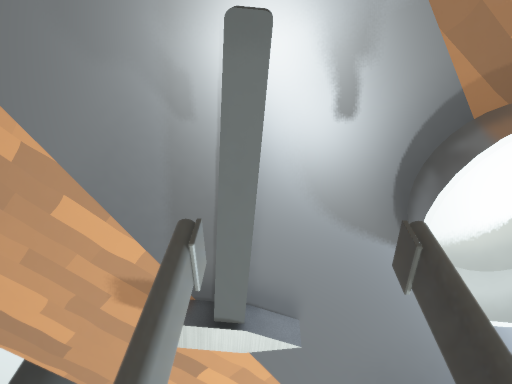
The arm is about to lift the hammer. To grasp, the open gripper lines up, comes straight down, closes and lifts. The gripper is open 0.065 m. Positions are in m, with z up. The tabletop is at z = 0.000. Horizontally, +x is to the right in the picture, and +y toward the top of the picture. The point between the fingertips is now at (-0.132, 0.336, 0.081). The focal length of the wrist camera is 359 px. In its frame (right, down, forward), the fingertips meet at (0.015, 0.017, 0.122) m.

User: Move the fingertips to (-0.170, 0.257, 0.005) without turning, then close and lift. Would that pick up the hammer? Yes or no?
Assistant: Yes

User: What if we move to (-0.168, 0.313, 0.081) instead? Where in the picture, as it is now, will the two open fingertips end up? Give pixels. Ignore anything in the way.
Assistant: (116, 288) and (288, 291)

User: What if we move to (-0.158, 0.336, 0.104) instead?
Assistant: (102, 287) and (328, 291)

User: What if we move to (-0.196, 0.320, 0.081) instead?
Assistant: (37, 270) and (211, 273)

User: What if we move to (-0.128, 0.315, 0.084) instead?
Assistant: (220, 292) and (400, 295)
